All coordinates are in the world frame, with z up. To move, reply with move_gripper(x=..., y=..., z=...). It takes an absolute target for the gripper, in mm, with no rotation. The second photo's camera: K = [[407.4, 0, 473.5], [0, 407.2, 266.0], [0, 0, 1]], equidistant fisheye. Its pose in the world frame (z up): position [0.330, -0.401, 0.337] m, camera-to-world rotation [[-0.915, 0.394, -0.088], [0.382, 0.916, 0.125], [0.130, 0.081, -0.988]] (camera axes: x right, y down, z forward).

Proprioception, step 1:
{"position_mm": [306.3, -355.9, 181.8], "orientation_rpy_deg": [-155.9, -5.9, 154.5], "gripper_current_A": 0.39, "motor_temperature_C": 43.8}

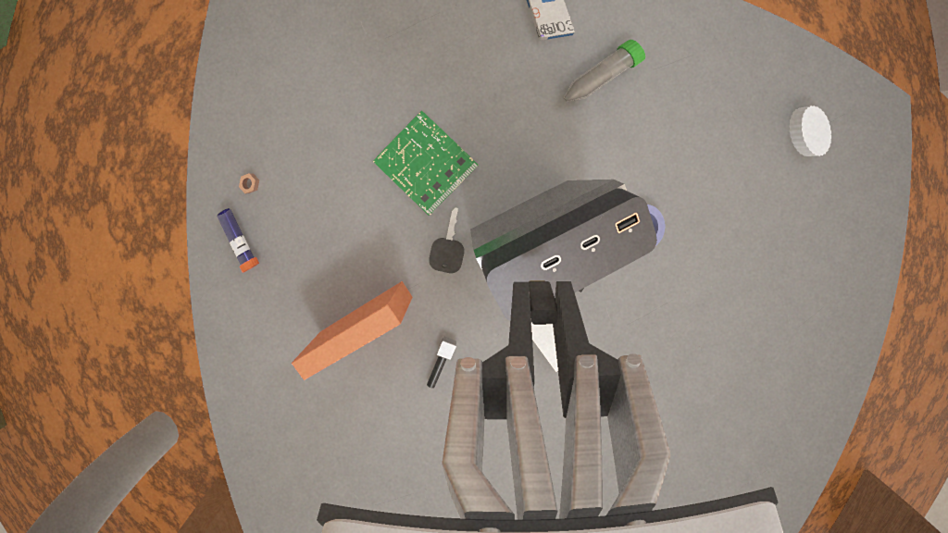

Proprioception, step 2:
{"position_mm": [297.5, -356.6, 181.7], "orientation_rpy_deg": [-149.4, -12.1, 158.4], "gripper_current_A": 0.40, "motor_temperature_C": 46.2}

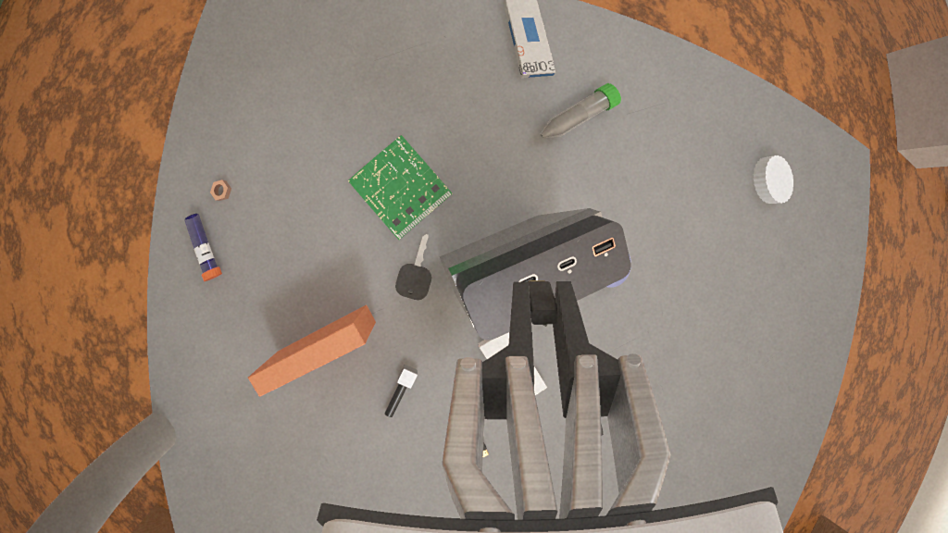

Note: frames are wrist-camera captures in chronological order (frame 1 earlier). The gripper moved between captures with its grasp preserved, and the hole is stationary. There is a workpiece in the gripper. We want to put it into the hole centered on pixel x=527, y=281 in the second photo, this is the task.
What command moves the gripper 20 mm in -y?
move_gripper(x=297.5, y=-376.6, z=181.7)
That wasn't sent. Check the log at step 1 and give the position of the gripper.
[306.3, -355.9, 181.8]
